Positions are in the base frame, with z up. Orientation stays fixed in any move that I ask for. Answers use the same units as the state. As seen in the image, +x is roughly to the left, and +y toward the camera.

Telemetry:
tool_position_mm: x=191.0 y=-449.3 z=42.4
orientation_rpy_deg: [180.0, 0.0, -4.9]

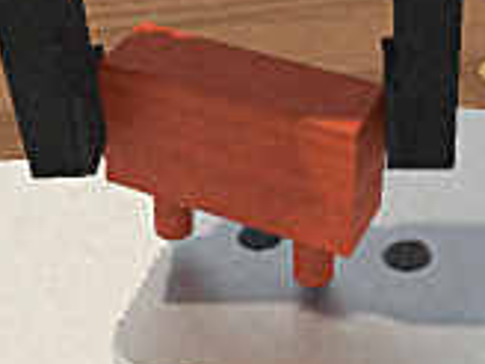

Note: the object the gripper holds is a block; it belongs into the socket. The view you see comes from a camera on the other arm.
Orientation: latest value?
[180.0, 0.0, -4.9]

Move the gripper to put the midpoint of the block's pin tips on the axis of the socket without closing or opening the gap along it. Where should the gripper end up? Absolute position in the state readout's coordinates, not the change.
x=174.9 y=-453.2 z=42.4
